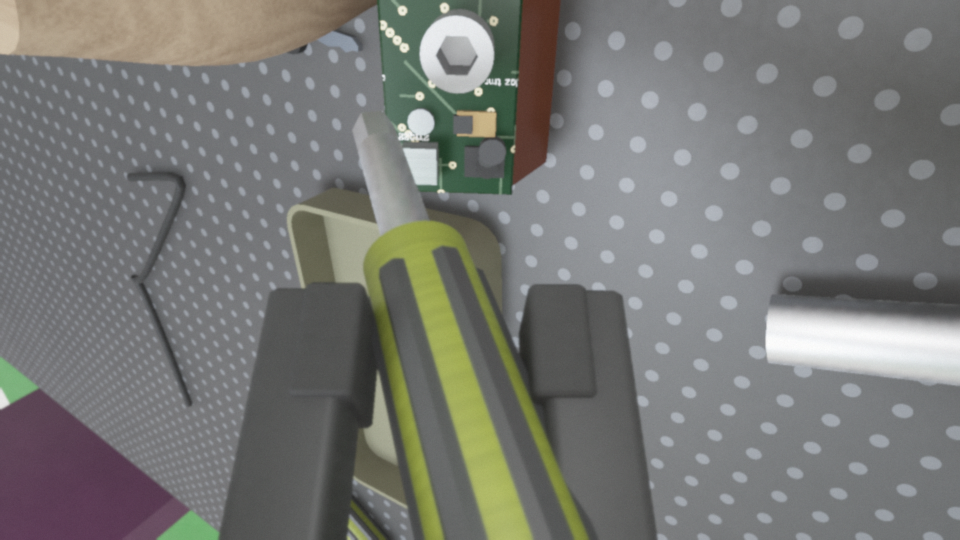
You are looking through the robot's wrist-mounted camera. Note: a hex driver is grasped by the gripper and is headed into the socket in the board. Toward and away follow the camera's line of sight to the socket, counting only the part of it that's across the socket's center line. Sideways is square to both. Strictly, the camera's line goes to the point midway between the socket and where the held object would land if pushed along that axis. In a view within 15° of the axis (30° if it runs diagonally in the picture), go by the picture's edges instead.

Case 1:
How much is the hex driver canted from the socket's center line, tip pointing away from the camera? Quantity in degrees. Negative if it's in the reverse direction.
-2

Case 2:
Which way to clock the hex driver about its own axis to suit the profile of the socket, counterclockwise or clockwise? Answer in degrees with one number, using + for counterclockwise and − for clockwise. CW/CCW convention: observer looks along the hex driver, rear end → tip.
1

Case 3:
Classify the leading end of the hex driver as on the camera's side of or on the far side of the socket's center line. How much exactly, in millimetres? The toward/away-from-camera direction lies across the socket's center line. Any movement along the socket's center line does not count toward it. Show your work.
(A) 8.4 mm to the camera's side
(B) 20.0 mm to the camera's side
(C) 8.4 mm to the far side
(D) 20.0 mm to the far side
Tip at [372, 126], socket at [456, 55]
Gap along the axis ≈ 13.0 mm
Pushed straight in, it lands at [383, 109]
Its miss has a component of 84.1 px away from the camera
Scale that way ≈ 4.2 px/mm
Offset = 84.1 / 4.2 = 20.0 mm
Answer: D

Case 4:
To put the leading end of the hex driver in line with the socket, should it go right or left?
right
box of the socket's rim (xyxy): [436, 35, 477, 75]
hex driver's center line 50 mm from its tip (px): [424, 288]
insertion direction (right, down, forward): [0.03, -0.52, 0.85]
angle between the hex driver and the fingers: 22°
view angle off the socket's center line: 12°
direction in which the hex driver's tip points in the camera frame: [-0.30, -0.69, 0.66]
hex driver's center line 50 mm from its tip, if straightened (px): [302, 234]
